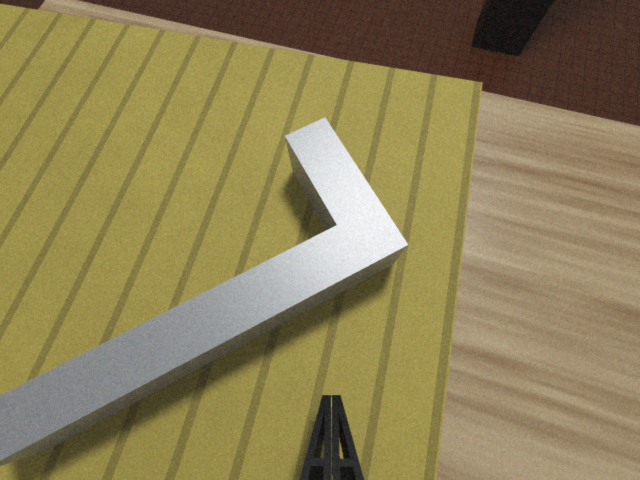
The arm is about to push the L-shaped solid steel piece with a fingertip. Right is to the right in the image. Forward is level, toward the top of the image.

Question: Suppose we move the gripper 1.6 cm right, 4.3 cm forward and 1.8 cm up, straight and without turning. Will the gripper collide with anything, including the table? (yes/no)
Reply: no
